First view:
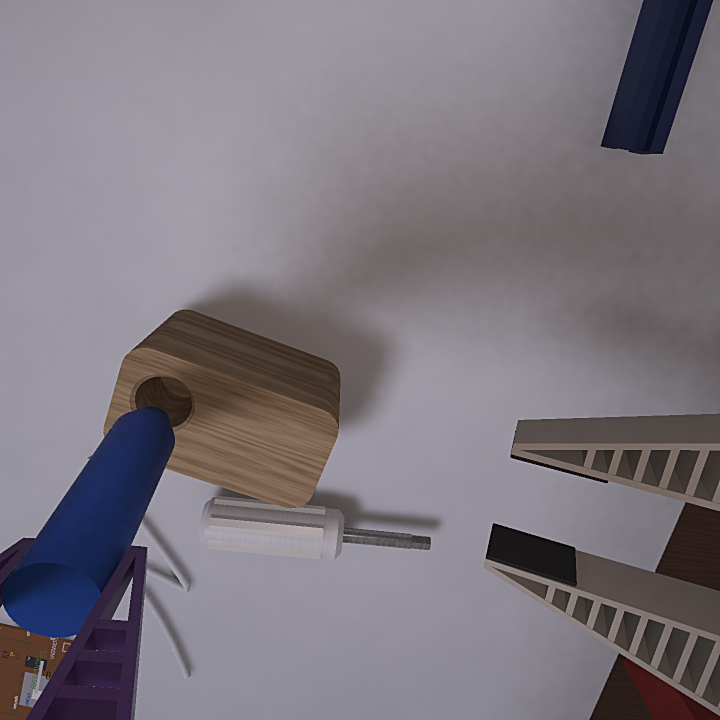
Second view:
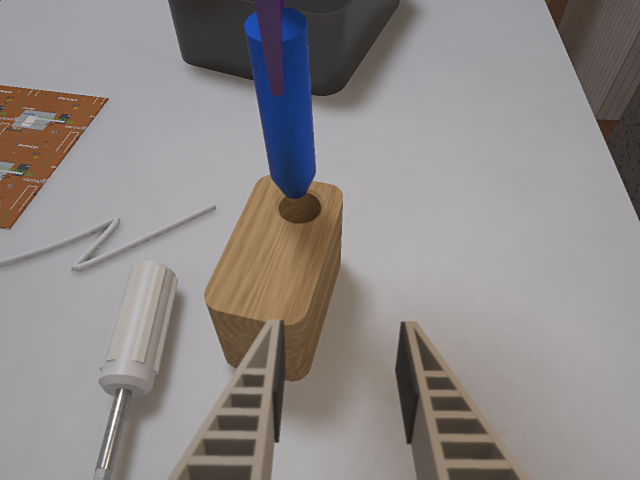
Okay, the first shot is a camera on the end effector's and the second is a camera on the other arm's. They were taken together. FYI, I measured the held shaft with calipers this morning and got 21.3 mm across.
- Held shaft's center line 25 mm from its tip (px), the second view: (290, 152)
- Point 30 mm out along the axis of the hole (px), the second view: (297, 160)
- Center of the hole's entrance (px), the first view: (162, 404)

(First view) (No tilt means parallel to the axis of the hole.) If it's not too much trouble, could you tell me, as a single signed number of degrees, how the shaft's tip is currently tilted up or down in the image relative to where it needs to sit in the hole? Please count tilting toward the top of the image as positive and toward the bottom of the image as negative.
+2°

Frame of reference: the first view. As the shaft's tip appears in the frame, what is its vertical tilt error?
Tip tilted up
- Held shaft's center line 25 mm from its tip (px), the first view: (132, 457)

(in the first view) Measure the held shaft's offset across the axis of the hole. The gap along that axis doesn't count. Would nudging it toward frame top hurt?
No

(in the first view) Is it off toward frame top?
No
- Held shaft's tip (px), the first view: (152, 421)
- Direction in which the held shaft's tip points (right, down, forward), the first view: [-0.08, -0.36, 0.93]
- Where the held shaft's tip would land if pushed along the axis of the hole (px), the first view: (162, 408)
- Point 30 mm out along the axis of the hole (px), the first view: (134, 440)
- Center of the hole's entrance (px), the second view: (299, 205)
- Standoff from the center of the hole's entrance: 11 mm

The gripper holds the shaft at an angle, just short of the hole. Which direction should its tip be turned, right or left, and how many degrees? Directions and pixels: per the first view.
Right, 4 degrees

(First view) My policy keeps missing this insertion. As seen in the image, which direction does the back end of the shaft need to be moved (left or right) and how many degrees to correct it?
Left, 4 degrees
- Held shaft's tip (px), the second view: (295, 189)
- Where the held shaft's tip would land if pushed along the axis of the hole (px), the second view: (296, 205)
